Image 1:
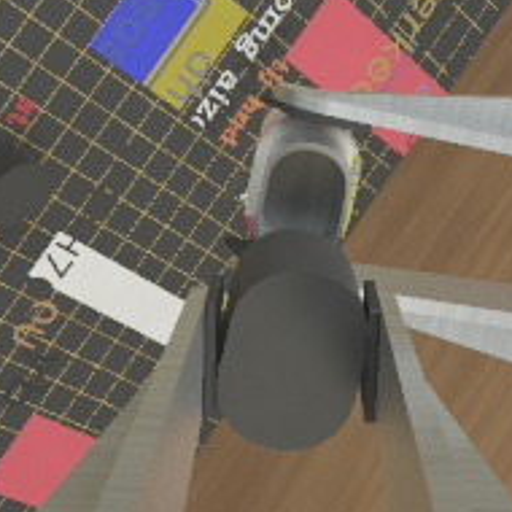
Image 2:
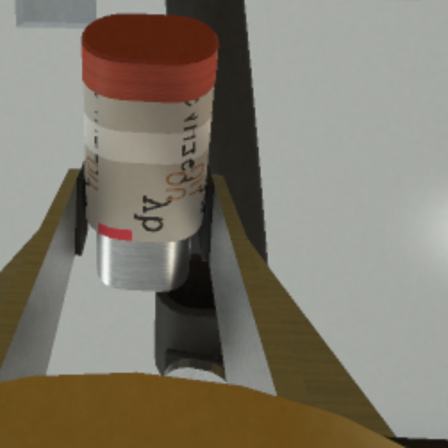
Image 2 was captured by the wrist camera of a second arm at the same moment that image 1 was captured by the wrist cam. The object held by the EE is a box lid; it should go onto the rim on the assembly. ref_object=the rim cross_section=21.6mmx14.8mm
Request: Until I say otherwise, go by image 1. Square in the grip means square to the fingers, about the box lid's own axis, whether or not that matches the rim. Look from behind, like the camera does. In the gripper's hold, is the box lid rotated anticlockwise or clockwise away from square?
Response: It's rotated clockwise by 11 degrees.
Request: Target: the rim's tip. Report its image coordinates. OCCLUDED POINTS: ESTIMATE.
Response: (302, 206)
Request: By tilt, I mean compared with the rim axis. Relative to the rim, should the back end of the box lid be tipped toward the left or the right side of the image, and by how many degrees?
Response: Toward the left side, 2 degrees
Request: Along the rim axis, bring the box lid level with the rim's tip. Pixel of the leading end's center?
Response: (288, 303)
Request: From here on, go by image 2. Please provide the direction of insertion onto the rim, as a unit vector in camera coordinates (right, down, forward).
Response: [0.03, -0.87, -0.50]
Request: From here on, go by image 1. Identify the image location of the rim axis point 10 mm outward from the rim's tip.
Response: (302, 219)
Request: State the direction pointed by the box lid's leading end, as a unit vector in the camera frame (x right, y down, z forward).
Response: [-0.04, -0.17, 0.98]
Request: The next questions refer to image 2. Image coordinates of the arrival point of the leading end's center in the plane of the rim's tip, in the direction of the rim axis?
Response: (213, 274)
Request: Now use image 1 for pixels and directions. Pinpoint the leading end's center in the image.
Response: (288, 308)
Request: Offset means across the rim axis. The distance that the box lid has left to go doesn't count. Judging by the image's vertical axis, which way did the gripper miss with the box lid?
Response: Down
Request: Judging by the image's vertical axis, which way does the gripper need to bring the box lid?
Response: Up
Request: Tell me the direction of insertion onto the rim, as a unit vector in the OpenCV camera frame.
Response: [-0.01, -0.14, 0.99]
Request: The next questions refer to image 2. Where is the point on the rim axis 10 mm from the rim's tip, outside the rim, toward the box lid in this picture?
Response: (141, 296)
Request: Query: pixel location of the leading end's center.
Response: (212, 283)
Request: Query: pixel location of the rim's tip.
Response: (142, 266)
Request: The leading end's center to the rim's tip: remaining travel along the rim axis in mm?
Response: 2.9 mm
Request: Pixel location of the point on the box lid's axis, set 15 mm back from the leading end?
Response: (210, 329)
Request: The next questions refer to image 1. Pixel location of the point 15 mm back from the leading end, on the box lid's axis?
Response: (291, 340)
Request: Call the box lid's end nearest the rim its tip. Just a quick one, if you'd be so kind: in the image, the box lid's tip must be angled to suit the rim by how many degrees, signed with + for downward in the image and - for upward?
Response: +2°
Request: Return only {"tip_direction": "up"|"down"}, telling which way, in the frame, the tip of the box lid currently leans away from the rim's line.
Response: {"tip_direction": "up"}
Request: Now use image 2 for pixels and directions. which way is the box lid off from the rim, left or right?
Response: right
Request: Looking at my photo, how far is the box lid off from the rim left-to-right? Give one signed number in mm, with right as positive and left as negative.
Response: +16.6 mm
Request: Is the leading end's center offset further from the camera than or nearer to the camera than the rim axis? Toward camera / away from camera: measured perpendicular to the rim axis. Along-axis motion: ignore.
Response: nearer
